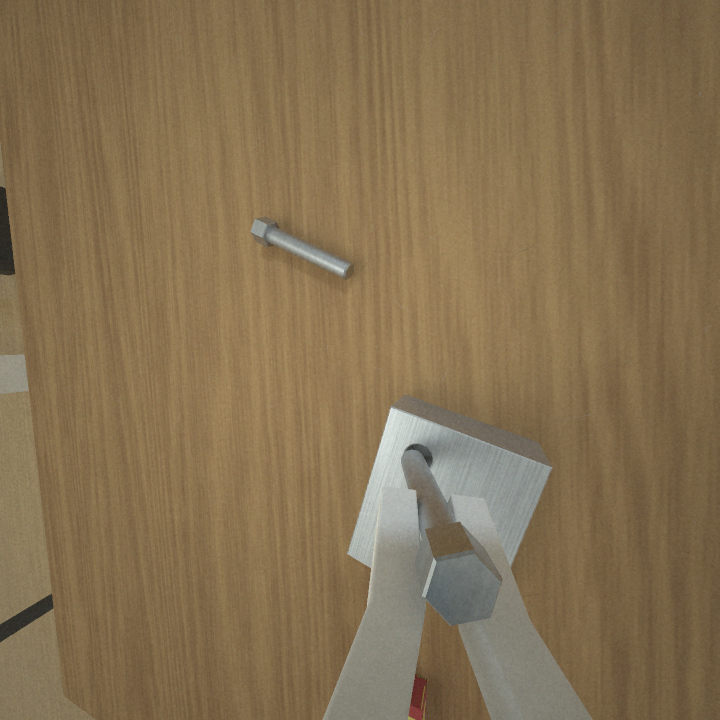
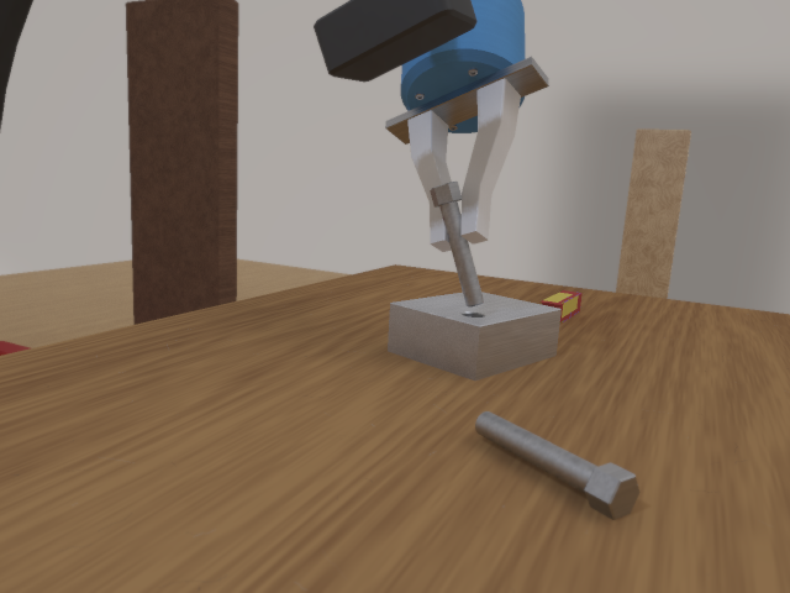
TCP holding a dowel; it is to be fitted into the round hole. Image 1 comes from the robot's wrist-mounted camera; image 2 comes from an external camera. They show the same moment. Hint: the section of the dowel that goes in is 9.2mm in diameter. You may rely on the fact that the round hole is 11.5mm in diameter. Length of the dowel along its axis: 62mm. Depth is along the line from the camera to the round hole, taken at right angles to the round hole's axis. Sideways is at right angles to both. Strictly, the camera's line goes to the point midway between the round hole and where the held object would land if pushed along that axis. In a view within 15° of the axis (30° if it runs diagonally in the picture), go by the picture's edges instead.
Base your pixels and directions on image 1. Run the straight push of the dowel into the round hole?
Not yet. Swing the dowel's back end 17° left and 11° farther from the camera, pivoting on its tip. Shift the dowel 1.5 mm right. Then push it straight in.
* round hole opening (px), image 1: (418, 458)
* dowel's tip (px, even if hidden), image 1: (412, 460)
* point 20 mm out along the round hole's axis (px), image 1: (407, 480)
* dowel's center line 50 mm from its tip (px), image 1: (445, 544)
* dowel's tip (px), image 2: (475, 305)
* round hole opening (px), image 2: (473, 314)
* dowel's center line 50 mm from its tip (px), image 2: (449, 209)
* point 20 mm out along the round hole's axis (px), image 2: (476, 276)
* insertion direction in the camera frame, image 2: [-0.06, 0.98, 0.19]
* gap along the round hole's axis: 5.3 mm
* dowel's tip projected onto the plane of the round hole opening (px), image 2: (474, 315)
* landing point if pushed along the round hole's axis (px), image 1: (415, 455)
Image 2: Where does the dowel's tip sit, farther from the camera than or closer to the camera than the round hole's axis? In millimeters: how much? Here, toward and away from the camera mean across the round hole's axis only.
closer, 1.4 mm
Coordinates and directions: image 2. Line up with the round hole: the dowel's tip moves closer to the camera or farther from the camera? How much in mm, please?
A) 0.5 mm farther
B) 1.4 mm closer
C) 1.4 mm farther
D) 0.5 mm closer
C
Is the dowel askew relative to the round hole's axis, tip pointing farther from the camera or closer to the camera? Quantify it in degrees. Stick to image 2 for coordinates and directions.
closer, 4°
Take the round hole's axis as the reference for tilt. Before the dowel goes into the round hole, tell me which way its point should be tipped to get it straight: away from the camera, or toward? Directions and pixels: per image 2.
Away
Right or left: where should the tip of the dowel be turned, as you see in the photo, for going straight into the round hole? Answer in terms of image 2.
left
